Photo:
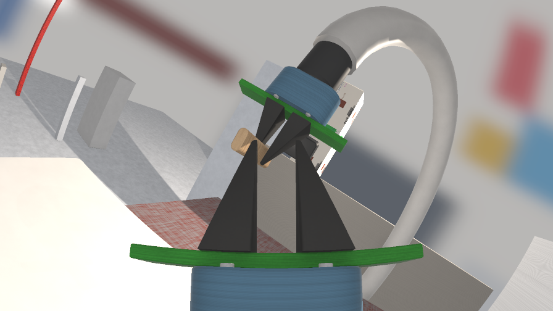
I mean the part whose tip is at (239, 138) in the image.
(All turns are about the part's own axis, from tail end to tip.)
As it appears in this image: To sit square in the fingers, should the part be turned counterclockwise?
No

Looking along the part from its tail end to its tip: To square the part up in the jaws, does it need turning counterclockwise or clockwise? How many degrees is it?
6° counterclockwise
